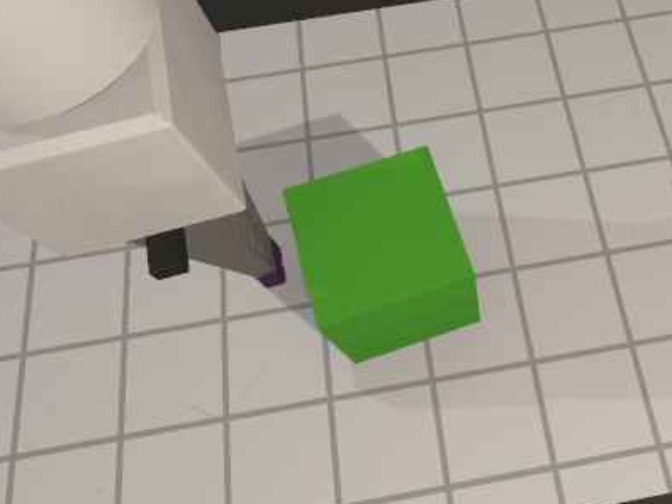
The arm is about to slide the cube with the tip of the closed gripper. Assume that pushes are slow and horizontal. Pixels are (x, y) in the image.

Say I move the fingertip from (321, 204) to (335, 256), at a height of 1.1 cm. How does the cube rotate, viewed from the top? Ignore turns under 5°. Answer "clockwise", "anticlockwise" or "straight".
anticlockwise
